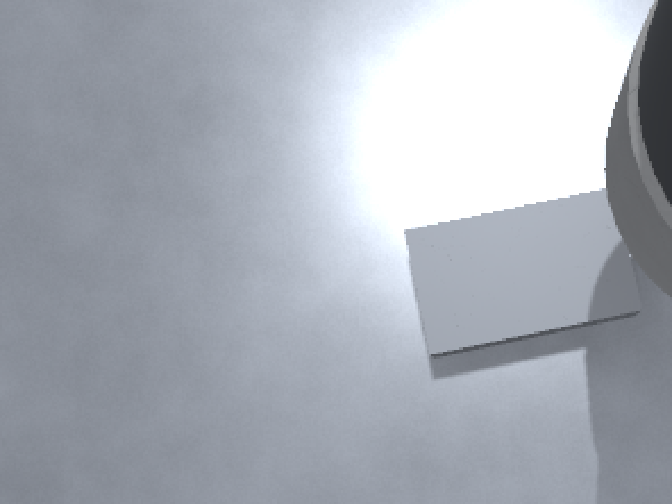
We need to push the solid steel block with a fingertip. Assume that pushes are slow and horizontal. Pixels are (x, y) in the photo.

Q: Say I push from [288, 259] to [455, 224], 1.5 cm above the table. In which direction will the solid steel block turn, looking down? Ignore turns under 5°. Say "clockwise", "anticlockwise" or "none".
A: clockwise
